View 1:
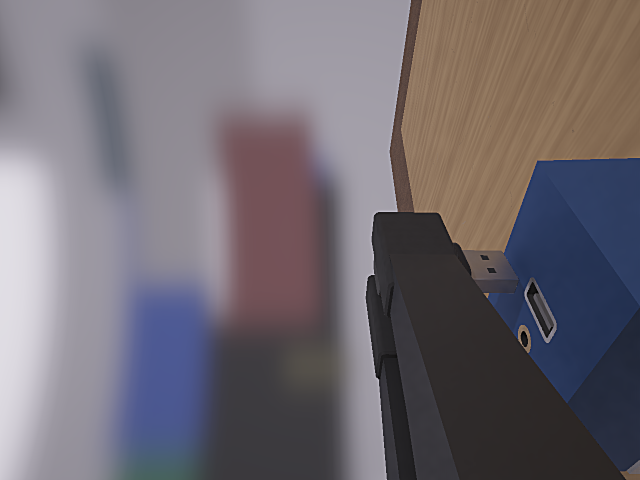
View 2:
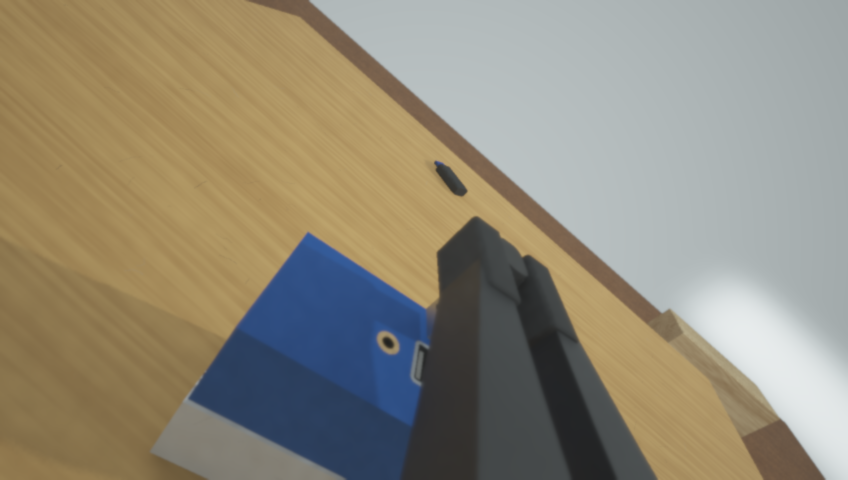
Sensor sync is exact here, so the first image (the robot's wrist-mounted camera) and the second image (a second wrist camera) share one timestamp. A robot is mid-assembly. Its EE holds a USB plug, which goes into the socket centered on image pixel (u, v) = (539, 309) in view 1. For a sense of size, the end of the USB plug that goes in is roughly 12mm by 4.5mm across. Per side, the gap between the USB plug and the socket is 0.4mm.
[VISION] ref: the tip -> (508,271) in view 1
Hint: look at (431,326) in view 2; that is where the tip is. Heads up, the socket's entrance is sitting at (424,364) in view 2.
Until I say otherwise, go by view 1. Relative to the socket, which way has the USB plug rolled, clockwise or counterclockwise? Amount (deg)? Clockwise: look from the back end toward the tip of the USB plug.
Counterclockwise, 8°

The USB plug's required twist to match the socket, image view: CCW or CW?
CW

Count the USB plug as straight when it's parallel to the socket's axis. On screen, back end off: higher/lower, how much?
Higher, 2°

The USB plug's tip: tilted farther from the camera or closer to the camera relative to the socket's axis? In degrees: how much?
Farther, 2°

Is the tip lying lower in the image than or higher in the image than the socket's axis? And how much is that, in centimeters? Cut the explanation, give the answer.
Higher, 0.92 cm

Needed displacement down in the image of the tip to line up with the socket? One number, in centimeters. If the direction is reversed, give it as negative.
0.92

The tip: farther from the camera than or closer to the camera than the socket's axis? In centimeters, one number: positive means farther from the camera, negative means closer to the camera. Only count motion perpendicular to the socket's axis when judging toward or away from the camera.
0.87

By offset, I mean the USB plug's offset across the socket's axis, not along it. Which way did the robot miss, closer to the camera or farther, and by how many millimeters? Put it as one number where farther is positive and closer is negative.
+8.7 mm
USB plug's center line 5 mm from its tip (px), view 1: (488,271)
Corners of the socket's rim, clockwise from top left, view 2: (418,343), (433,352), (429,388), (413,378)
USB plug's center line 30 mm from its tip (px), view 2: (504,263)
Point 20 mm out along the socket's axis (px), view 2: (471,322)
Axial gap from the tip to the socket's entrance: 0.28 cm
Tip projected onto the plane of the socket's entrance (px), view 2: (426,331)
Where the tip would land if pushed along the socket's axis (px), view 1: (519,270)
